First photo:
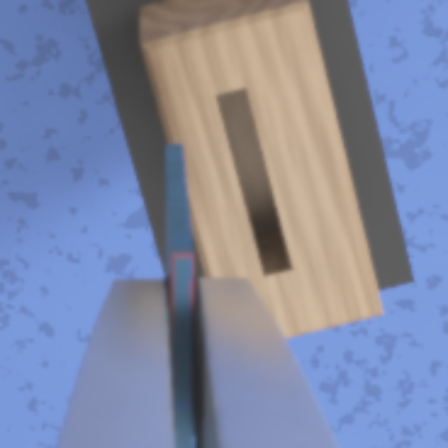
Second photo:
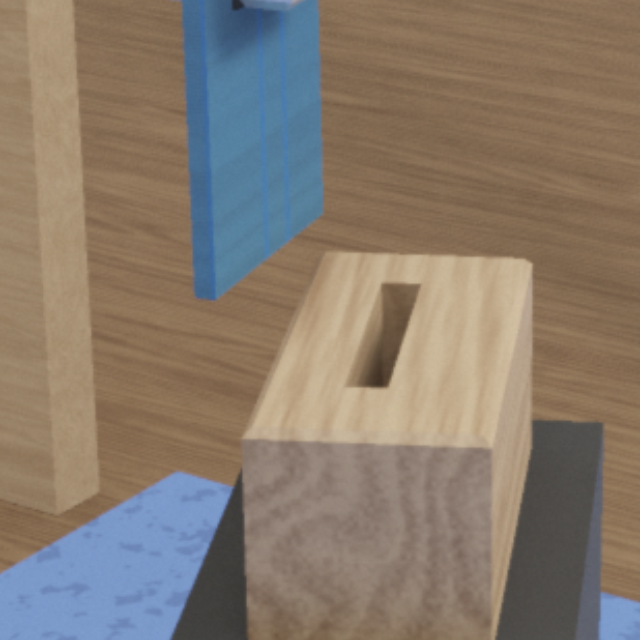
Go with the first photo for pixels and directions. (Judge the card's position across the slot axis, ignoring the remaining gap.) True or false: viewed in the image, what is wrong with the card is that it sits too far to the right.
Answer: False
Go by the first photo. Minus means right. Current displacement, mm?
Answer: 11.1 mm
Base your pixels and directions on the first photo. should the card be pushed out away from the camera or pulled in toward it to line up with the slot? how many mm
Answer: pulled in toward the camera, 2.0 mm
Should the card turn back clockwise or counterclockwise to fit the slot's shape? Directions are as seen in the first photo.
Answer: counterclockwise
